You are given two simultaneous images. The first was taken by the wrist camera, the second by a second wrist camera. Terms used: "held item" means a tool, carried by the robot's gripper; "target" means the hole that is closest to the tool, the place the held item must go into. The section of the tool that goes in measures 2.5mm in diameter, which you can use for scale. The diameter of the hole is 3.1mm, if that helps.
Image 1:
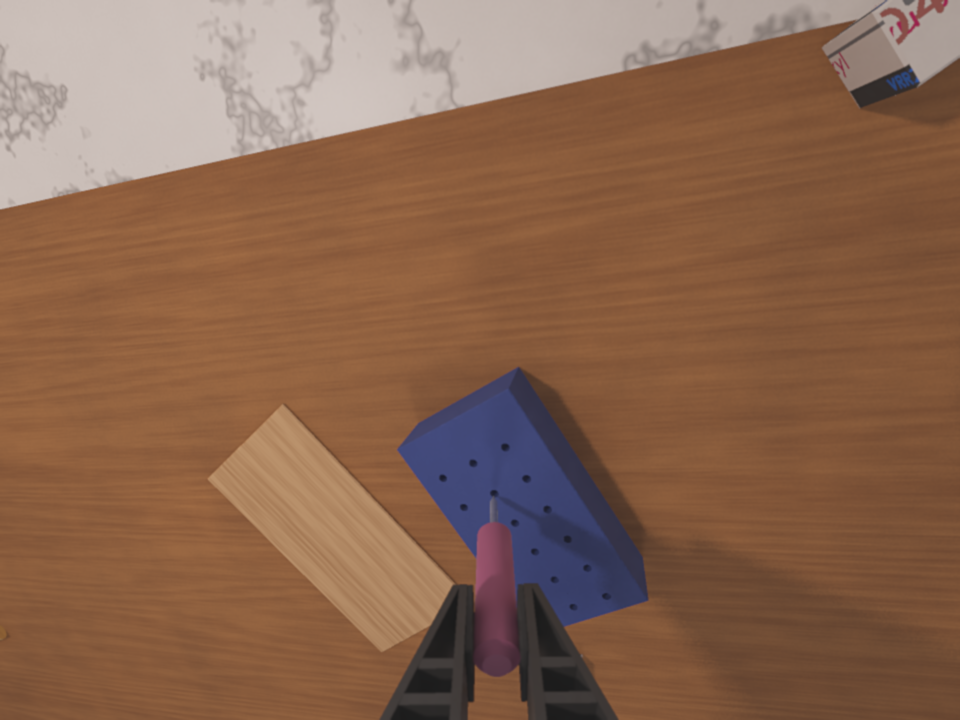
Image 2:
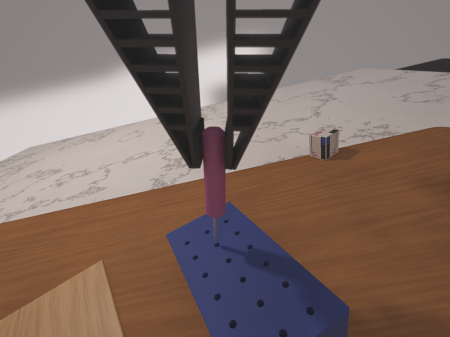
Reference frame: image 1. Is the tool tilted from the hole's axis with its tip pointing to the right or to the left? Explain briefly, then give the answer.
Tip at (493, 496)
50 mm back along its center line: (495, 611)
If it were straight, that would be at (452, 614)
The difference has a component of 39.7 px to the right
At about 4.16 px/mm, that's 39.7 / 4.16 = 9.5 mm
Its rear end leans asin(9.5 / 50) = 11° that way, so its tip points to the left
Answer: Left
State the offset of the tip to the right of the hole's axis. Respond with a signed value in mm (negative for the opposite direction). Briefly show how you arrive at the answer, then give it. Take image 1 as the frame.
Tip at (493, 496), hole at (494, 493)
Gap along the axis ≈ 1.5 mm
Pushed straight in, it lands at (494, 494)
Its miss has a component of 0.2 px to the right
Scale that way ≈ 2.9 px/mm
Offset = 0.2 / 2.9 = 0.1 mm
Answer: +0.1
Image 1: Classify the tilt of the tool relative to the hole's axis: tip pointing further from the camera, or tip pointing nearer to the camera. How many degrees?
6° further
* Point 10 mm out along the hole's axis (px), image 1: (488, 511)
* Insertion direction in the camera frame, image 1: [0.22, -0.33, 0.92]
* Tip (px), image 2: (216, 243)
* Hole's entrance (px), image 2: (217, 244)
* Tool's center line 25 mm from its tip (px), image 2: (215, 206)
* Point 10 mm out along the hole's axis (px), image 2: (212, 231)
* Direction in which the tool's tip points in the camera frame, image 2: [0.00, 0.89, 0.45]
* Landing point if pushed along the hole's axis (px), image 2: (217, 245)
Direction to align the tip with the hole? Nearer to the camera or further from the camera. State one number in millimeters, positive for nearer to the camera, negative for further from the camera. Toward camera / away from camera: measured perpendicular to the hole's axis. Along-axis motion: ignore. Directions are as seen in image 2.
-0.2
